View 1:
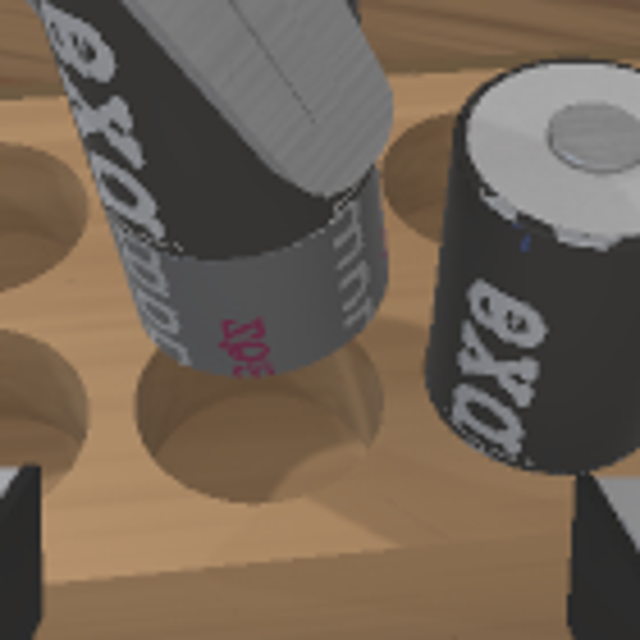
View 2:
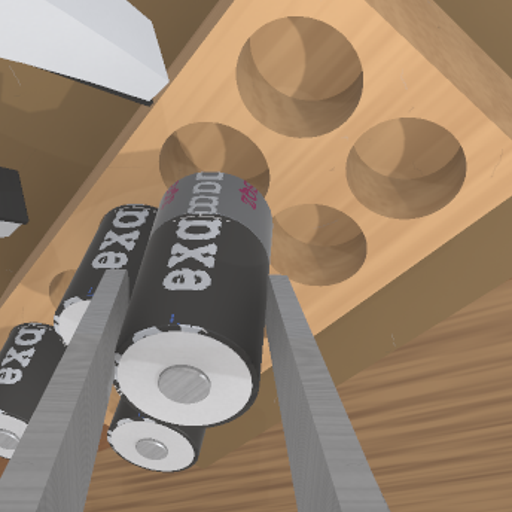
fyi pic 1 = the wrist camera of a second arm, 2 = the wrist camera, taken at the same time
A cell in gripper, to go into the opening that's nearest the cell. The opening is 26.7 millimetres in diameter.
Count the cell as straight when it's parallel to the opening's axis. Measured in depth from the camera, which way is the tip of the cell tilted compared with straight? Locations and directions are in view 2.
Away from the camera

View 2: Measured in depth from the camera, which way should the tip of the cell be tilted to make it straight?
Toward the camera

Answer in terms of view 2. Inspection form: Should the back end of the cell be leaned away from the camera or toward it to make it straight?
The back end should be leaned 6.4° away from the camera.

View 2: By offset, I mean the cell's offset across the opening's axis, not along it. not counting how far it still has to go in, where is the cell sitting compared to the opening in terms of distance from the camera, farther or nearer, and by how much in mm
farther, 2.5 mm

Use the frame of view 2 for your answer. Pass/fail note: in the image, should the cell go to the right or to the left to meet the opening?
To the left

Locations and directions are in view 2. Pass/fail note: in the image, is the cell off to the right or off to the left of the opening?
Off to the right

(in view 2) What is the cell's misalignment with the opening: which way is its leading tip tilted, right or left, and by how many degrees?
Left, 4.3 degrees
